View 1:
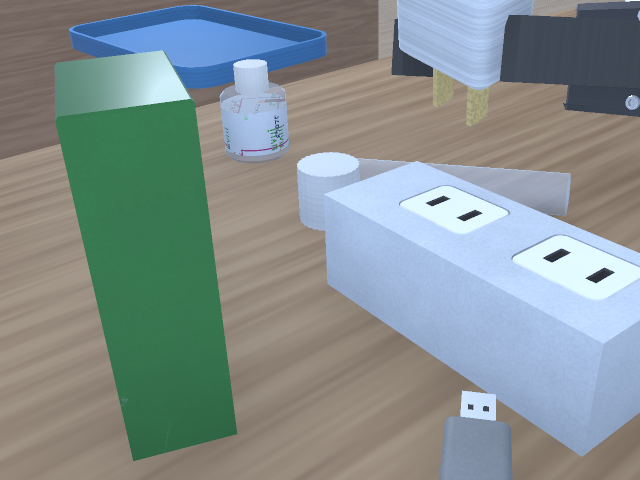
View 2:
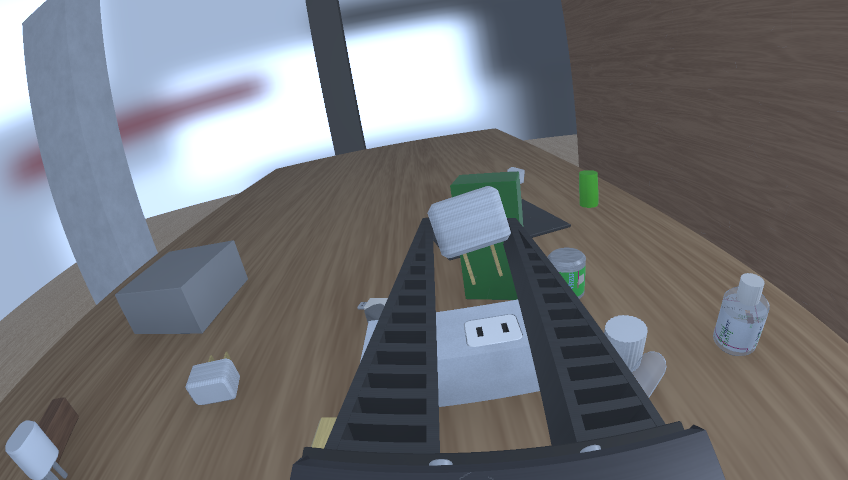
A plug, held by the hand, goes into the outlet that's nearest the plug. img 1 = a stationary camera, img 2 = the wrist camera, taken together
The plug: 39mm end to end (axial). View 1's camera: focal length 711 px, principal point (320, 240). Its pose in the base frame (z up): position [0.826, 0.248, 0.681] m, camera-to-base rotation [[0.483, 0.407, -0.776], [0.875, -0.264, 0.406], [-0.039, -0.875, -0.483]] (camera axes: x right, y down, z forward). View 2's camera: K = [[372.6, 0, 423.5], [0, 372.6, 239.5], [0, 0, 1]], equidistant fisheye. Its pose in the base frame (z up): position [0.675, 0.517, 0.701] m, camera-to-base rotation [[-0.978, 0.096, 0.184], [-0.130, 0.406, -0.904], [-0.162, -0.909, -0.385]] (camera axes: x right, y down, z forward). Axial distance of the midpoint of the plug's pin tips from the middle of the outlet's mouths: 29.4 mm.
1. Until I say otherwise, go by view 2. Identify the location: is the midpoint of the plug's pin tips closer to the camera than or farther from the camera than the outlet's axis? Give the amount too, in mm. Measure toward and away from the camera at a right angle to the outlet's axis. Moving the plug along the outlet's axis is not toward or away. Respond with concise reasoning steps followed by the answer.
View 2: leading end at (487, 278), outlet at (492, 329)
View 1: leading end at (459, 111), outlet at (453, 208)
Let g be the gap along the axis, d the offset away from view 2's camera, and s the offset to the right in view 2
s ≈ -0.3 mm
In view 2 it looks 23.2 mm out along the axis: 0.79 g + 0.61 d = 23.2
In view 1 it looks 26.3 mm out along the axis: 0.9 g - 0.29 d + 0.33 s = 26.3
Solving: g = 29.3 mm, d = 0.0 mm
=> 0.0 mm

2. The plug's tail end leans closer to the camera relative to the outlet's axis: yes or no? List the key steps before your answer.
If it were straight, the plug would be seen about 60° from end-on
It's seen about 73° from end-on
Its tail end leans 73 - 60 = 13° farther from the camera, so its leading end points closer to the camera
=> No
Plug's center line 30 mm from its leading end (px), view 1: (462, 9)
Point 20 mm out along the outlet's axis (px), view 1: (457, 143)
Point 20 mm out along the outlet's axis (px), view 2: (489, 296)
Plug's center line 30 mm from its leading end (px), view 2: (467, 216)
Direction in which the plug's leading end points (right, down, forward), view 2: [0.32, 0.93, 0.15]
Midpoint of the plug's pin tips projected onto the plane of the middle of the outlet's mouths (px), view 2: (491, 329)
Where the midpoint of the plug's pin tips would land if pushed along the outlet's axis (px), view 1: (454, 208)
